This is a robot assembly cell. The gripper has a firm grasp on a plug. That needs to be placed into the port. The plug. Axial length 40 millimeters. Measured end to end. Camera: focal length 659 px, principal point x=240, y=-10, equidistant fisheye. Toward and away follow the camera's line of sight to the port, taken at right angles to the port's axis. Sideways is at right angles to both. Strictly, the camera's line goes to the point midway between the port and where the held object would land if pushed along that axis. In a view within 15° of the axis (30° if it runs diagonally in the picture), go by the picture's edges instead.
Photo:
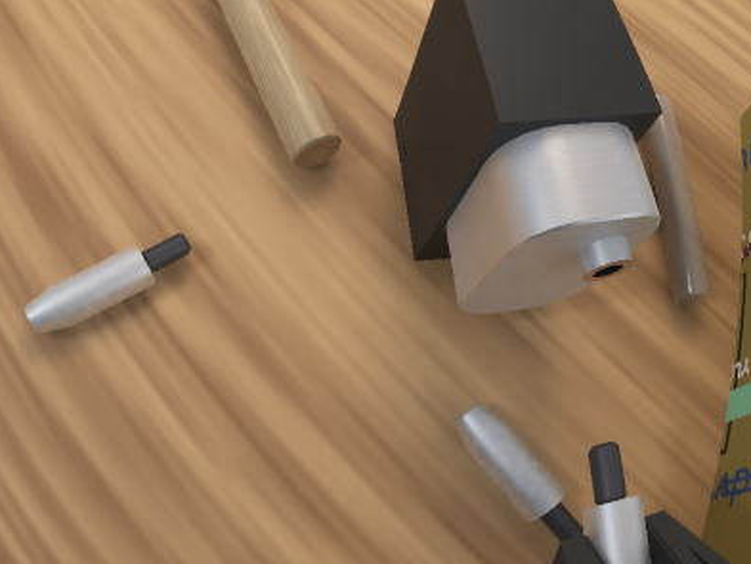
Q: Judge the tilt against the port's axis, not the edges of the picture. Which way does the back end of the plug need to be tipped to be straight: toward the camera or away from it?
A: The back end needs to be tipped away from the camera.
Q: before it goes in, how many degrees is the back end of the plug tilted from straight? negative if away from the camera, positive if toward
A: +7°
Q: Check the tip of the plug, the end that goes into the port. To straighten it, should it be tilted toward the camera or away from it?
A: Toward the camera
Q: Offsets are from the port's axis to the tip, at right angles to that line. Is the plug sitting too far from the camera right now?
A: Yes
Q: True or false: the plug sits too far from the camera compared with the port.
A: True
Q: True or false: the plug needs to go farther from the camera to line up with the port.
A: False
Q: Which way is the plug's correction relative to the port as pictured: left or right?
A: Right
